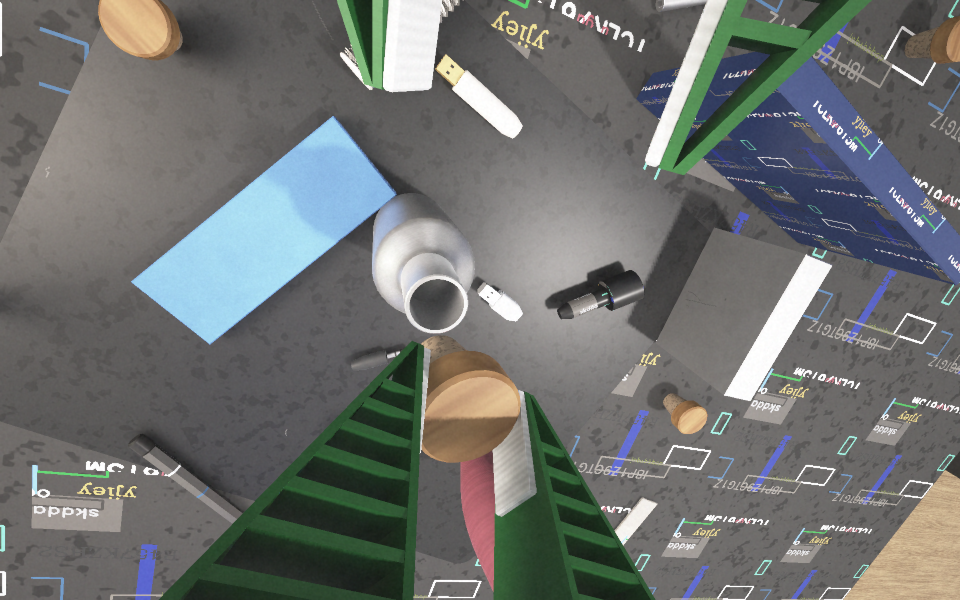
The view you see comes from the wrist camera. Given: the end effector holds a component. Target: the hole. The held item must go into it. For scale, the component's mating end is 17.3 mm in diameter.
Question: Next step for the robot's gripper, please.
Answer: Tilt the component's rear end 7° left and 5° towards the camera, pivoting on its tip. Shift the component 4 mm right and 1 mm towards the camera. Then push it straight in.
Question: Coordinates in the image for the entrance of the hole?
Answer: (437, 305)
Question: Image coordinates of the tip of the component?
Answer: (437, 356)
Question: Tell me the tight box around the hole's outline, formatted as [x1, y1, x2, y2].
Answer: [409, 279, 464, 330]
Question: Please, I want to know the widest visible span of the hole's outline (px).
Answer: 55
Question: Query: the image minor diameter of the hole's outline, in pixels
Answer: 50
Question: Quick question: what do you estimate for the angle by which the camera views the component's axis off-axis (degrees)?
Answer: 35
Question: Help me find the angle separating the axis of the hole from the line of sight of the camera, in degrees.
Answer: 23
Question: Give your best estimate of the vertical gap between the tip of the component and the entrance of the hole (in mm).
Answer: 30
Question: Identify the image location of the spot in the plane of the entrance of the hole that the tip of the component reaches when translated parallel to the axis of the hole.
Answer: (425, 312)
